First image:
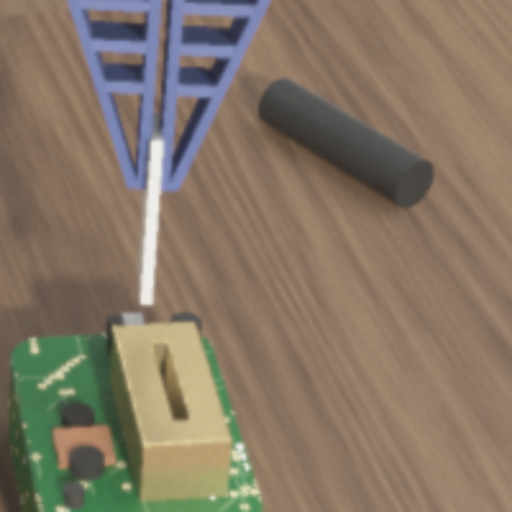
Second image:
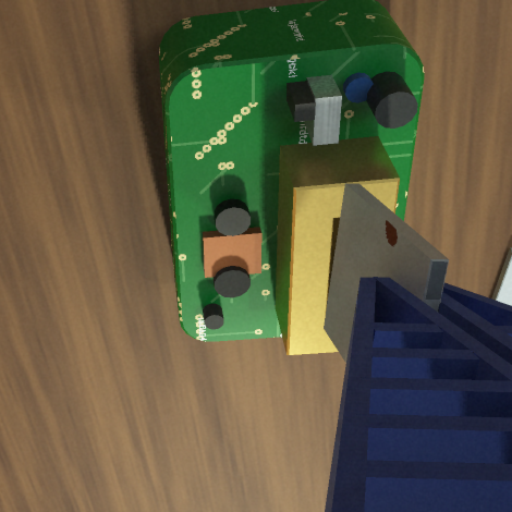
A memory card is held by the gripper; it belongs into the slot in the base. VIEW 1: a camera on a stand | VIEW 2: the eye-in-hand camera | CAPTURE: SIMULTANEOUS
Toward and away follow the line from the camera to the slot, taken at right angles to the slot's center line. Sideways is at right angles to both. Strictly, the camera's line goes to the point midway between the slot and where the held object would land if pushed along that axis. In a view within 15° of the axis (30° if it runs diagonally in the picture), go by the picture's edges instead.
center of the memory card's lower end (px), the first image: (144, 286)
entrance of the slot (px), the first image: (170, 380)
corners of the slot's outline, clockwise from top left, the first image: (151, 343), (167, 342), (190, 419), (173, 420)
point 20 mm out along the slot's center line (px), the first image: (176, 295)
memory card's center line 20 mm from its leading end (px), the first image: (151, 187)
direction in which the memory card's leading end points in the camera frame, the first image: [-0.04, 0.94, 0.34]
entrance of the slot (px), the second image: (338, 275)
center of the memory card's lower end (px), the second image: (340, 258)
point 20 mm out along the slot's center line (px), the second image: (367, 356)
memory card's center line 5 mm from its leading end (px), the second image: (350, 270)
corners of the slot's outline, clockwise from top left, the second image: (333, 218), (354, 216), (343, 327), (325, 328)
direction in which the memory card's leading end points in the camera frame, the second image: [0.02, -0.36, 0.93]
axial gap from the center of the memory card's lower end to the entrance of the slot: 12.6 mm
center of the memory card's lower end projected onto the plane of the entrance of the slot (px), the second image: (323, 211)
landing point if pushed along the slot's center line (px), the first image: (141, 338)

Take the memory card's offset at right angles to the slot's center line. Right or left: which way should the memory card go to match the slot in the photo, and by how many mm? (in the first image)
Right, 6.3 mm

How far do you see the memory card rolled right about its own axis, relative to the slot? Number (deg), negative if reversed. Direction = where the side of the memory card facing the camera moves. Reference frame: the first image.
-9

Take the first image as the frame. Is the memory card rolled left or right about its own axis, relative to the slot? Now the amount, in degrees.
9 degrees left

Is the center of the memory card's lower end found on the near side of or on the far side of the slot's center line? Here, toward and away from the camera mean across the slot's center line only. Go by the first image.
far side

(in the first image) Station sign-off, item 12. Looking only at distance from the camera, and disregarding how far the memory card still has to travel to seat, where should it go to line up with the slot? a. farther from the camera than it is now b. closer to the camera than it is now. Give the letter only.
b

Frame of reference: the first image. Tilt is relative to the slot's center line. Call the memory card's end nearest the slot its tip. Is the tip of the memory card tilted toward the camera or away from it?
toward

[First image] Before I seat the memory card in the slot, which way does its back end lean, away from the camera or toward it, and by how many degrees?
Away from the camera, by 17 degrees.
